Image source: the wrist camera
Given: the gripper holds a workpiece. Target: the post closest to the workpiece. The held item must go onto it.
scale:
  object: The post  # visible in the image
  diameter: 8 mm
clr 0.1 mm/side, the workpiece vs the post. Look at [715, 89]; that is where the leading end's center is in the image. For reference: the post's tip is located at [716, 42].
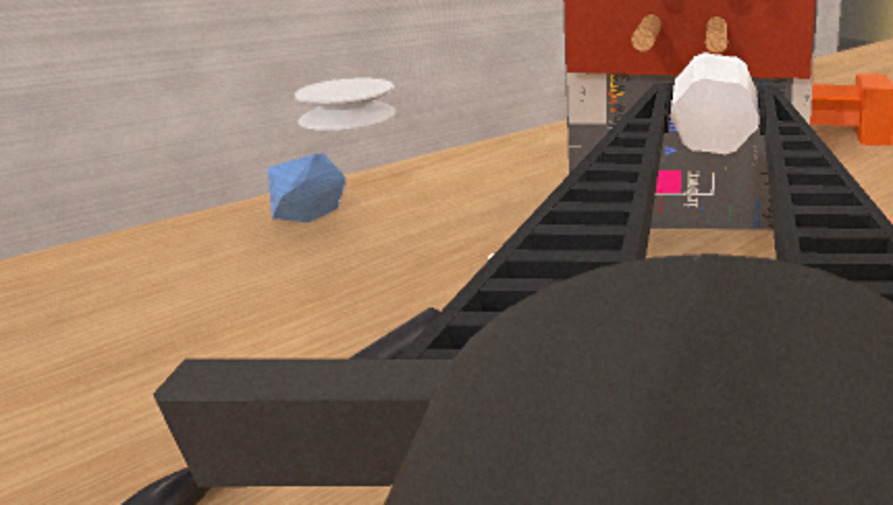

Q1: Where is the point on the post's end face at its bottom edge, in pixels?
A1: [716, 52]
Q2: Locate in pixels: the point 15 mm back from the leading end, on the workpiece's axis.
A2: [715, 116]
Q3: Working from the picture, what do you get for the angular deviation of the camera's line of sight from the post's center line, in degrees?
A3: 12 degrees
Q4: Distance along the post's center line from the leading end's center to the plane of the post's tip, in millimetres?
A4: Can't tell exactly when looking along the axis: roughly 58 to 83 mm. A look from the side would help.
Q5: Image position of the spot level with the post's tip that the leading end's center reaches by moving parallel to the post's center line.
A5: [716, 42]
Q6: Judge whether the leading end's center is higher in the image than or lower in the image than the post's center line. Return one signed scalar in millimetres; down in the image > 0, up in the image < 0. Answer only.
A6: 0
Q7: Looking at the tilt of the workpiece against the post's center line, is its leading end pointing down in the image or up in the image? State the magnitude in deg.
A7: Up, 11 degrees
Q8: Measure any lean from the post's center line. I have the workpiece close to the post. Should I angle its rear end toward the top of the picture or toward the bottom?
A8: Top
